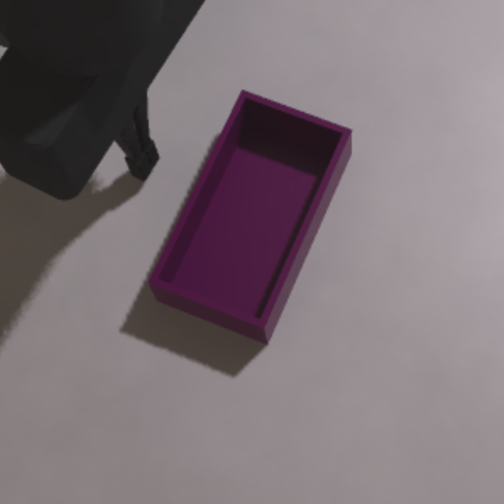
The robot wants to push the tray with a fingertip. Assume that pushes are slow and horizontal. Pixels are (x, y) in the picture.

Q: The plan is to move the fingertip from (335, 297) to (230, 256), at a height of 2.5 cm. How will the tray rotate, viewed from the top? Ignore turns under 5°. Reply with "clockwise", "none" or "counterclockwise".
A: clockwise

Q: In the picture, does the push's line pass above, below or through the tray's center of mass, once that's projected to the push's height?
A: Below it

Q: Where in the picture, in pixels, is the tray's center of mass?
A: (255, 217)

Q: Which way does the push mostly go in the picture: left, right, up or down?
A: left
